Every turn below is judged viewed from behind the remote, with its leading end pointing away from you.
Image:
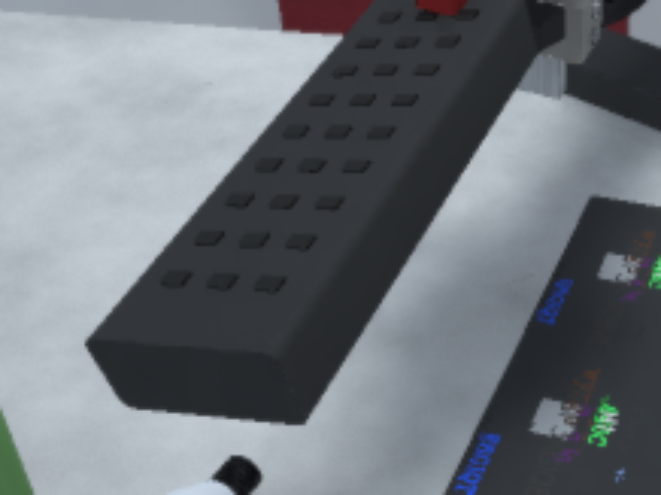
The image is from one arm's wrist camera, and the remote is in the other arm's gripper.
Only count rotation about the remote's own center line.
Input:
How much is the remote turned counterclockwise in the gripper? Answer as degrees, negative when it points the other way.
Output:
-14
